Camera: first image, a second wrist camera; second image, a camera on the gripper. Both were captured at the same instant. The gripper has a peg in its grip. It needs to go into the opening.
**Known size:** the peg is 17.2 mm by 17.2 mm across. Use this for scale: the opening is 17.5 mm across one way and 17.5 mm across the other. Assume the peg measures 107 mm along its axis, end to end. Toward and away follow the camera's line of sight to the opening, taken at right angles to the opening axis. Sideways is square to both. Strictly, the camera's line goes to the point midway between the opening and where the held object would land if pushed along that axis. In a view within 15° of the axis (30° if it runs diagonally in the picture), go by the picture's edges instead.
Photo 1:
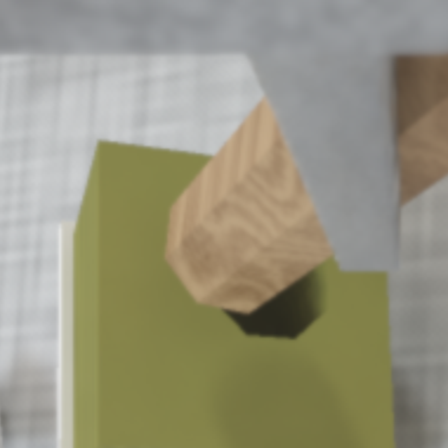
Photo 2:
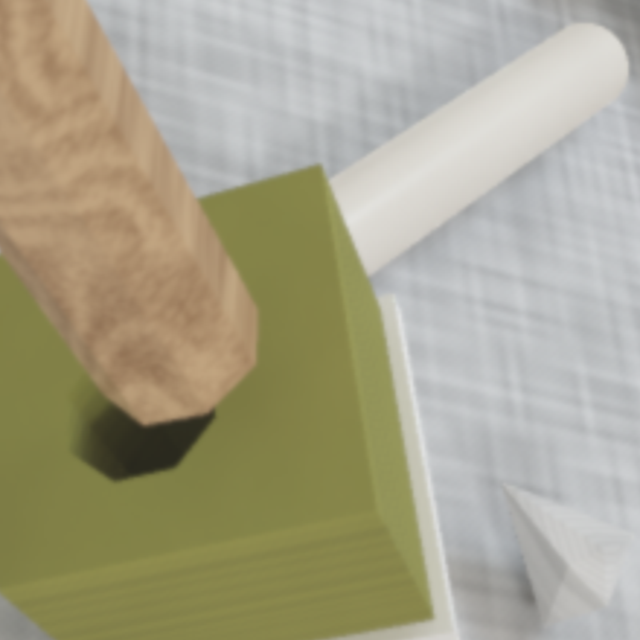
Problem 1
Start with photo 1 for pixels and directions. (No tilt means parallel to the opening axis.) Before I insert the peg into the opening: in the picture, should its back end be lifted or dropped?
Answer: Lifted
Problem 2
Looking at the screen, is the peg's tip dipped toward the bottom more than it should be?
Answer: No
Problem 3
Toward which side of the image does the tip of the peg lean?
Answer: Left
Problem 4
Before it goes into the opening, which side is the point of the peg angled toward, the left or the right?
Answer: It's angled toward the left.
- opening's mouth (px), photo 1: (269, 280)
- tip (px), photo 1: (230, 247)
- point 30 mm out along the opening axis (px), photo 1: (327, 196)
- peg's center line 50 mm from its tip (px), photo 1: (357, 132)
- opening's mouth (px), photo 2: (138, 406)
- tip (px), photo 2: (179, 352)
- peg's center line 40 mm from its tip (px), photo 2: (12, 89)
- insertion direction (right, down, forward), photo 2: [0.37, 0.41, 0.83]
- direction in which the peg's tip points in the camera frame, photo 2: [0.42, 0.52, 0.74]
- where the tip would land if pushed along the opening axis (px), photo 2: (206, 393)
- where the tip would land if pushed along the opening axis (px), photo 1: (215, 272)
